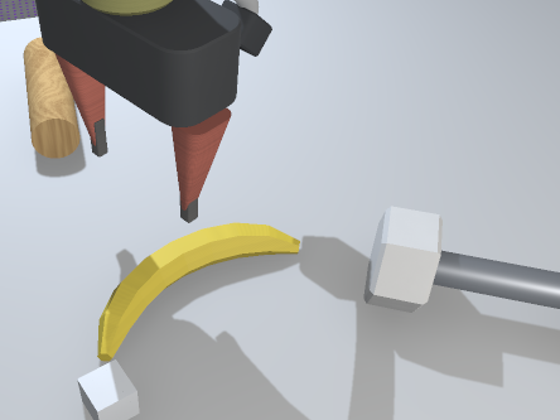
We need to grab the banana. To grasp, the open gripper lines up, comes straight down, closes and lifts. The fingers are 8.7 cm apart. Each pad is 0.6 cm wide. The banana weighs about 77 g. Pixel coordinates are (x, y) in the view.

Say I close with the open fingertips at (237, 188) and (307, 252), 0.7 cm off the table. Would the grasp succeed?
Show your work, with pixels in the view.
Way in: clear.
The fingers overlap it by 0.5 cm from their tips.
They meet a corner or a slope.
That's too steep for friction to hold.
Answer: No
